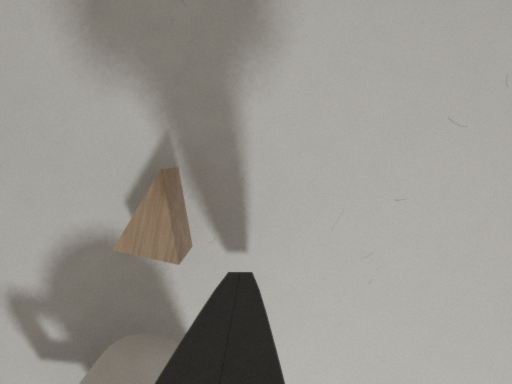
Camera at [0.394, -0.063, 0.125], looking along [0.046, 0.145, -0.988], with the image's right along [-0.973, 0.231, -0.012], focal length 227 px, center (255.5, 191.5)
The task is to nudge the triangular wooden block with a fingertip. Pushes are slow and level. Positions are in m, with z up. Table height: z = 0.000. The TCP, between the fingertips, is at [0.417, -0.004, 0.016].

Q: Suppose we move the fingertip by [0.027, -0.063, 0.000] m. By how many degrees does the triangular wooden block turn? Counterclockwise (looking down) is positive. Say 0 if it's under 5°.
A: 23

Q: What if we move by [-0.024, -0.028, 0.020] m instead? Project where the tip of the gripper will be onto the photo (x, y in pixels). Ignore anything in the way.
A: [277, 232]
